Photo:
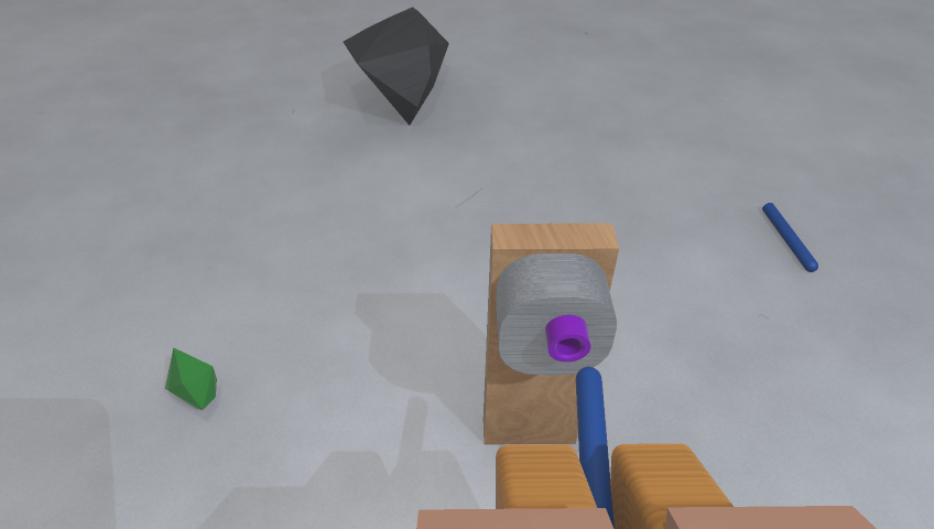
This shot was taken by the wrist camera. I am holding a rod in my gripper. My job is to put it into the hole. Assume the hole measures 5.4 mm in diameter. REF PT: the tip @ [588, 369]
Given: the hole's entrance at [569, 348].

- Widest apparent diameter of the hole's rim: 26 px
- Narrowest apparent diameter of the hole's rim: 17 px
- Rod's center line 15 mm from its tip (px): [592, 437]
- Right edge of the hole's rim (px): [582, 346]
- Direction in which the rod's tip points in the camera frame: [0.08, -0.68, 0.73]
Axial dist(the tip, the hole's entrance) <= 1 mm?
No
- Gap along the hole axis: 8.2 mm
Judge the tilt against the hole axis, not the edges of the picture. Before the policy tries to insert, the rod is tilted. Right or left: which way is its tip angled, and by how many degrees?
Right, 6 degrees
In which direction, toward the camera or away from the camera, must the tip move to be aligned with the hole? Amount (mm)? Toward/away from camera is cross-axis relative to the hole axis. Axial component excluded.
3.0 mm away
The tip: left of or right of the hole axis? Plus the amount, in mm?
2.9 mm right
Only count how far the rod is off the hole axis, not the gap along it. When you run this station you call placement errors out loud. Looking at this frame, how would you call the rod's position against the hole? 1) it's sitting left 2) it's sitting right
2
